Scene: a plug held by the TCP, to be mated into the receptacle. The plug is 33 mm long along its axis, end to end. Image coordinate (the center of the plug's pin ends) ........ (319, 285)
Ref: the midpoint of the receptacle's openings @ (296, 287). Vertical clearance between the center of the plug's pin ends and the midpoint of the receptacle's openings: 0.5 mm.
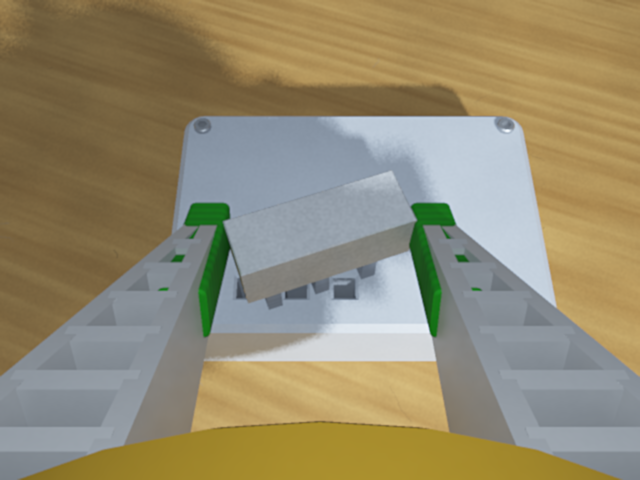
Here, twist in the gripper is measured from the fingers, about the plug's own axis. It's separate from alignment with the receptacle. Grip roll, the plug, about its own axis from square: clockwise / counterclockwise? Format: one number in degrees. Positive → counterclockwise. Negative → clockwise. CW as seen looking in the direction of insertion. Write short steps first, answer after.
Across its lower end, its midline runs from (266, 303) to (371, 268)
Square in the fingers, that would run from (264, 285) to (375, 285)
So it's rolled about 20° counterclockwise
Answer: +20
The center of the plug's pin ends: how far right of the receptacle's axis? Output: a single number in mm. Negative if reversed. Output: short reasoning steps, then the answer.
Lower end at (319, 285), receptacle at (296, 287)
Gap along the axis ≈ 0.5 mm
Pushed straight in, it lands at (319, 286)
Its miss has a component of 23.9 px right
Scale that way ≈ 4.04 px/mm
Offset = 23.9 / 4.04 = 5.9 mm
Answer: +5.9
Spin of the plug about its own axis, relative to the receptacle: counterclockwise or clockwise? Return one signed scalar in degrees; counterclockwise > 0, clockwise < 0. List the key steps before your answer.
Across its lower end, its midline runs from (266, 303) to (371, 268)
Matched to the receptacle, that would run from (264, 285) to (375, 285)
So it's rolled about 20° counterclockwise
Answer: +20
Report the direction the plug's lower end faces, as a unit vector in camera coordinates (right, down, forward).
[0.00, 0.47, 0.88]
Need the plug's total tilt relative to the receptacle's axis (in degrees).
0°
